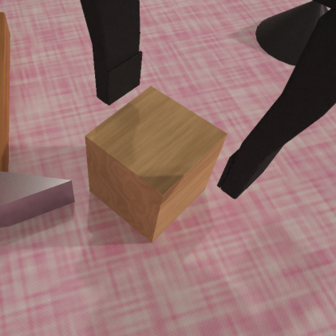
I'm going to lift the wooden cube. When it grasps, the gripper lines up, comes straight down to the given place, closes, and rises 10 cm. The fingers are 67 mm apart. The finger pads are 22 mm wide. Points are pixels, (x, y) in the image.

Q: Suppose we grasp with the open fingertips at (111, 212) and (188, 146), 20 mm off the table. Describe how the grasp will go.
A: It's held firmly, and lifts cleanly.
